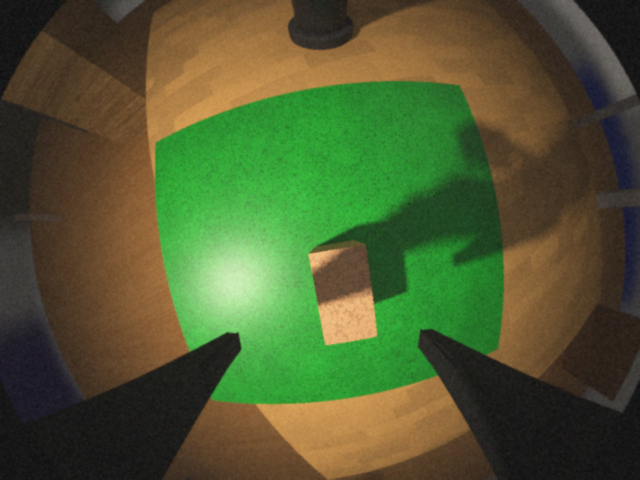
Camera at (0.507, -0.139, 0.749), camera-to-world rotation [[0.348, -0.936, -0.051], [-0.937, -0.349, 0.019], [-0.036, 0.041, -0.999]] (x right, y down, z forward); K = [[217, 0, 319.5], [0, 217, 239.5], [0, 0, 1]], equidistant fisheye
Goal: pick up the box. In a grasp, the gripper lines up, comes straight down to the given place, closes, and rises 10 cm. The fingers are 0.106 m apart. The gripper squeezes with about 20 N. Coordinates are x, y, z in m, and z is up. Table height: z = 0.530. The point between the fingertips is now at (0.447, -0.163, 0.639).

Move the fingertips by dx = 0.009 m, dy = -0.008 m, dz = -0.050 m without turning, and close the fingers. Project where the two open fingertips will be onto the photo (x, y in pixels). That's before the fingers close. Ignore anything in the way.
(275, 306) and (408, 302)

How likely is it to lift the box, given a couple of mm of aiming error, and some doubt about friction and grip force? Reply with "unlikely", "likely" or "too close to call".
likely
